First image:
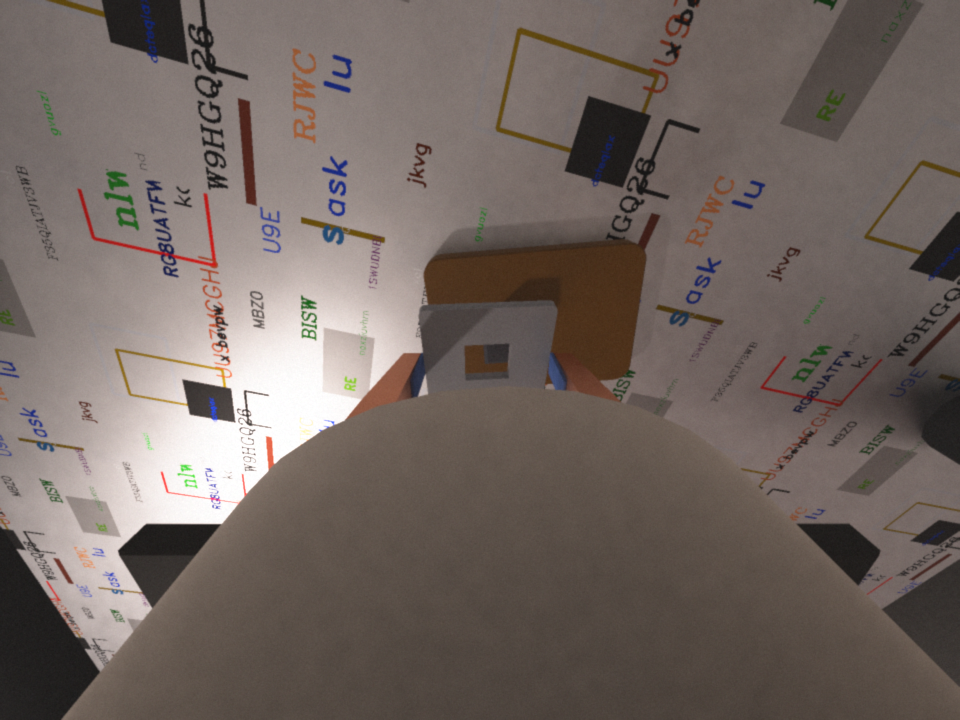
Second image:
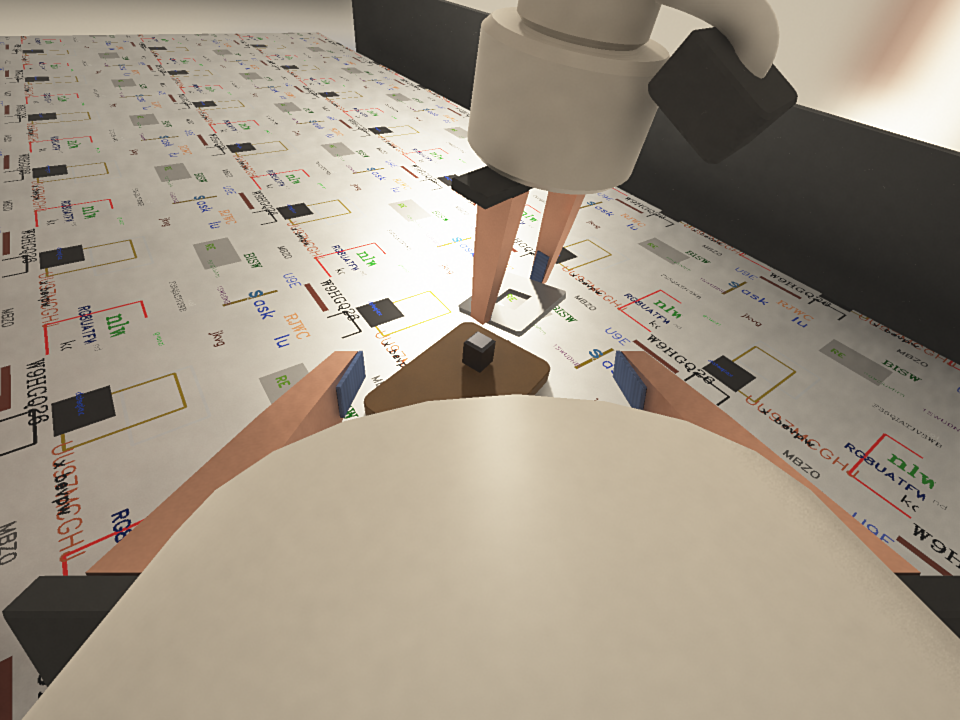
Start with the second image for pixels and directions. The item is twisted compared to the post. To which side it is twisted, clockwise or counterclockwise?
Clockwise
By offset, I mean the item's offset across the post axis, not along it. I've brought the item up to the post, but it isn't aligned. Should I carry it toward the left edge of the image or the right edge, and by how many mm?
The left edge, 19 mm
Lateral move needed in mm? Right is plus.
-19 mm
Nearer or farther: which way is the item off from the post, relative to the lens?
Nearer
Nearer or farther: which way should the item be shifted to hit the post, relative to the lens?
Farther
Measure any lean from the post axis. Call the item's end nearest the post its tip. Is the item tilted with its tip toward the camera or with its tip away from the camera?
It's tilted 2° with its tip toward the camera.
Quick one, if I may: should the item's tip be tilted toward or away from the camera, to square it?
Away
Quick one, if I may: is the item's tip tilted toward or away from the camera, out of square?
Toward
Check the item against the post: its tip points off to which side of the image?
Right
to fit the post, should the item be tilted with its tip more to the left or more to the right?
left
